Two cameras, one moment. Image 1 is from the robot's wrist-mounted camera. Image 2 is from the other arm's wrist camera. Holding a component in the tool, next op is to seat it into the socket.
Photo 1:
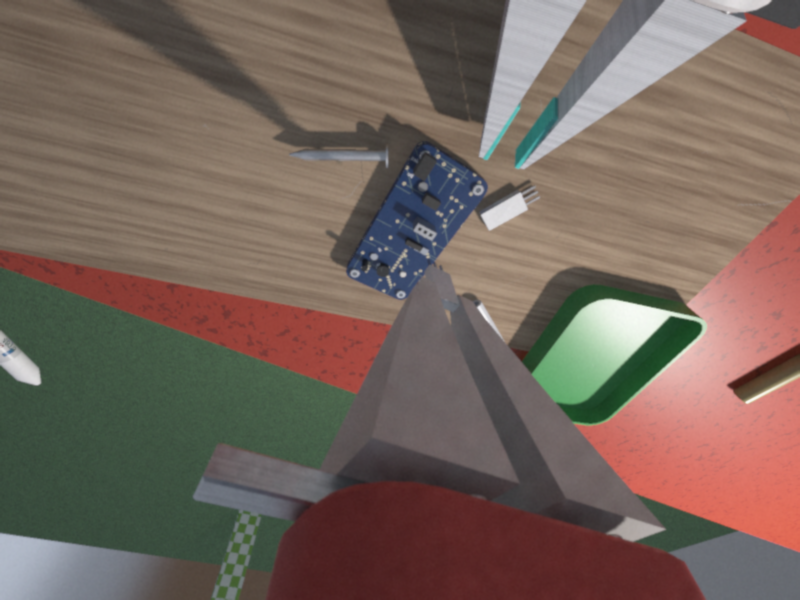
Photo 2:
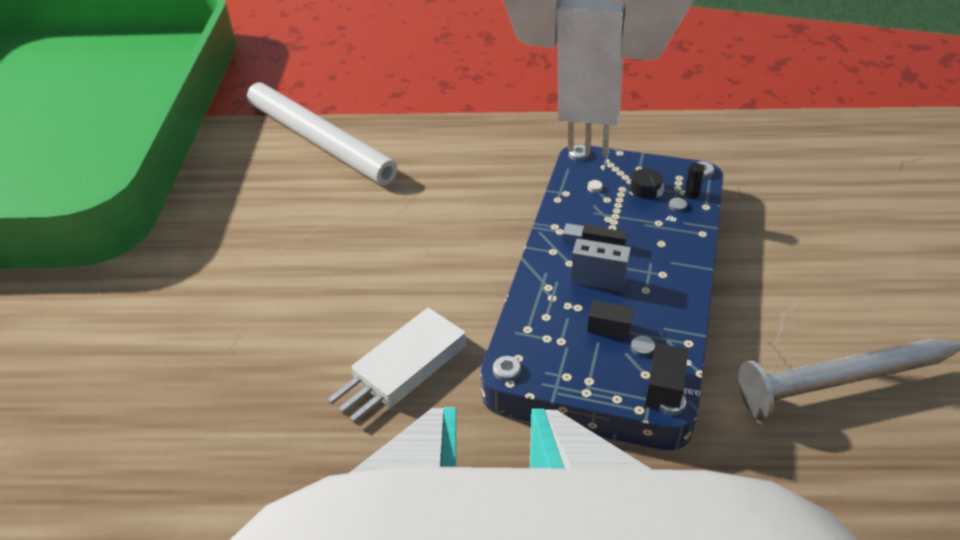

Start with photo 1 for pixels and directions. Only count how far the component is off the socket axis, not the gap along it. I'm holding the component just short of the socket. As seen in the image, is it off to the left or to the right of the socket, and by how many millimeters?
To the right, 1.6 mm
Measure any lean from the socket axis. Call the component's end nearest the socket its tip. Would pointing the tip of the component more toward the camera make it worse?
Yes
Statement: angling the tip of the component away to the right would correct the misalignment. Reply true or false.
true
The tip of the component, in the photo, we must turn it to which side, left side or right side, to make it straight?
right
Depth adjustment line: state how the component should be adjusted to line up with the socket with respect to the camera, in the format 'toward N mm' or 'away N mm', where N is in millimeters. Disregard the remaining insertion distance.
toward 5.8 mm
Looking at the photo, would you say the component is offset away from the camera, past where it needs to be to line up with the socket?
Yes
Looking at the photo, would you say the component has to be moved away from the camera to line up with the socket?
No
